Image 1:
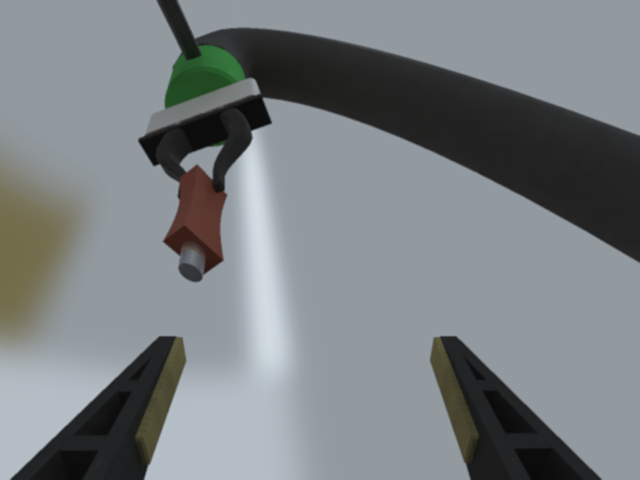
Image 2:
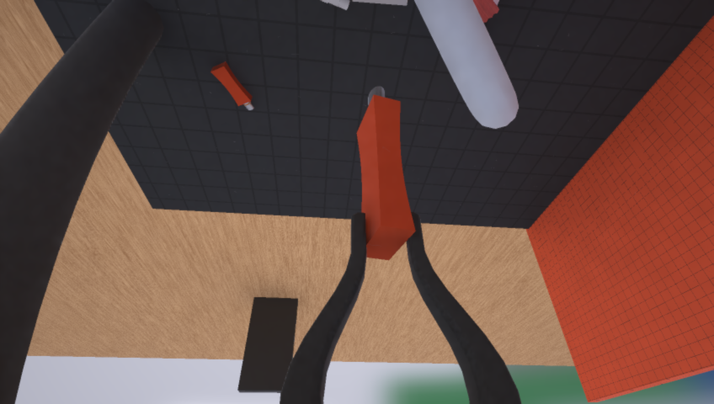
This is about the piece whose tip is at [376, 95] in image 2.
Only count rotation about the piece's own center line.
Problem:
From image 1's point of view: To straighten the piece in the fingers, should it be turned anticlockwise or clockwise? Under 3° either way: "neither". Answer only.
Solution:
clockwise
